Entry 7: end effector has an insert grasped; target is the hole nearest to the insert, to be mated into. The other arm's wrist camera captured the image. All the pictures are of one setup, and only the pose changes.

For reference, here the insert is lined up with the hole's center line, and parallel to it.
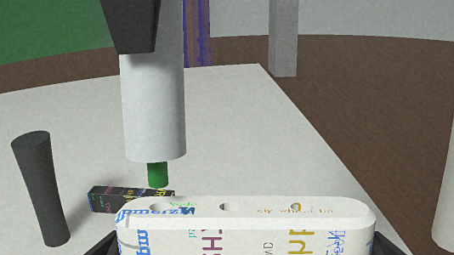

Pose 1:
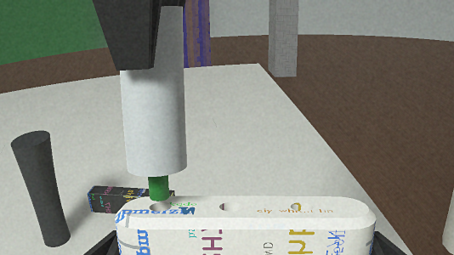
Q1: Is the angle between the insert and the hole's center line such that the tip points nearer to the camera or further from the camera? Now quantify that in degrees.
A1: 0 degrees
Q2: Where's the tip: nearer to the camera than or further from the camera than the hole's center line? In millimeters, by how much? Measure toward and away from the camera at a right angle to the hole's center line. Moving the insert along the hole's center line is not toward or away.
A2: 0 mm
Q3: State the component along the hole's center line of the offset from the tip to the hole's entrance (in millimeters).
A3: 2
